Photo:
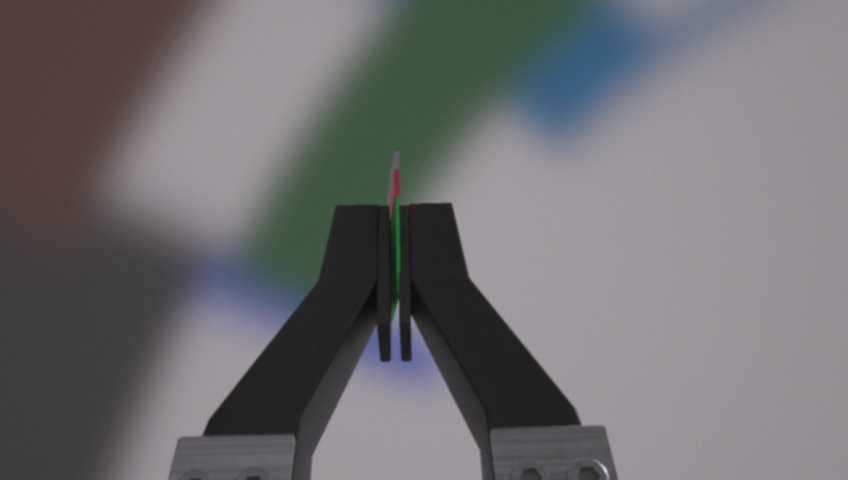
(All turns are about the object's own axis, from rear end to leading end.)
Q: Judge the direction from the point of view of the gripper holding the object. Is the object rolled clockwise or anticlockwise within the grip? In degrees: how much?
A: Clockwise, 6°
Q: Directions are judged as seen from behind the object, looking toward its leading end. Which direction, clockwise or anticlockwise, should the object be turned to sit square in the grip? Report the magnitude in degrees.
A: Anticlockwise, 6°
